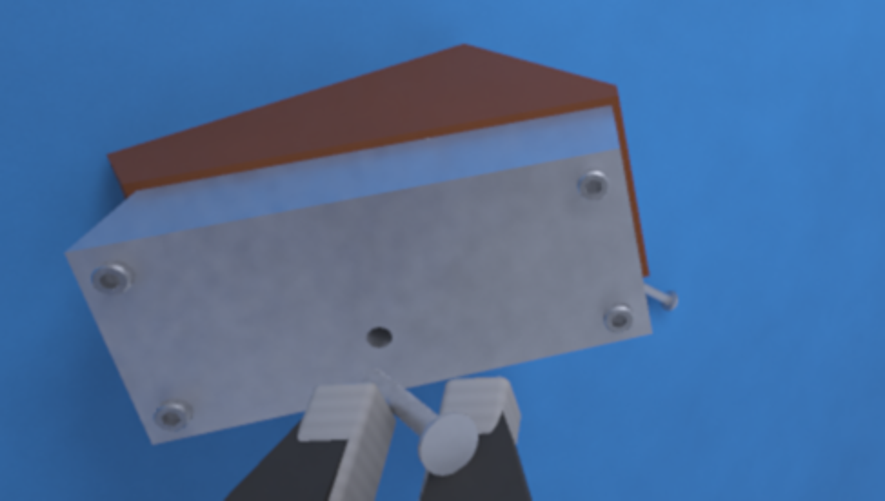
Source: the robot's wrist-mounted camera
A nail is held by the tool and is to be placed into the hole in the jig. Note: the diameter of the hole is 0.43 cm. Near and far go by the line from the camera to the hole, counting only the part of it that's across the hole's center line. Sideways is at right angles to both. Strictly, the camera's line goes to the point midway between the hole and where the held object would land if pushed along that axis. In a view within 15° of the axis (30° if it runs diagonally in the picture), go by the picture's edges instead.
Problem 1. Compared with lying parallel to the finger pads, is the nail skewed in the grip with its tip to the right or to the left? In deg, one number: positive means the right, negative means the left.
-37
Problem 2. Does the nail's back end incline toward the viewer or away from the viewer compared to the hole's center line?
toward
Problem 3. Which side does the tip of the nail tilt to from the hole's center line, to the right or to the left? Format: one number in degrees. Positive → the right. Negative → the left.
-18
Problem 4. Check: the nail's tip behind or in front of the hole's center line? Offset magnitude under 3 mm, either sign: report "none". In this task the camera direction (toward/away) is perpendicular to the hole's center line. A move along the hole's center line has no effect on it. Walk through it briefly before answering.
Tip at (365, 372), hole at (379, 337)
Gap along the axis ≈ 8.0 mm
Pushed straight in, it lands at (376, 341)
Its miss has a component of 4.8 px away from the viewer
Scale that way ≈ 5.0 px/mm
Offset = 4.8 / 5.0 = 1.0 mm
So: none
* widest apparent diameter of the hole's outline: 26 px
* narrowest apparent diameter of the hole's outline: 21 px
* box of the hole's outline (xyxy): [366, 327, 392, 347]
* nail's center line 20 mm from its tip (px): (402, 403)
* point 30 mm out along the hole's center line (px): (331, 473)
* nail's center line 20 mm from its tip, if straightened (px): (331, 467)
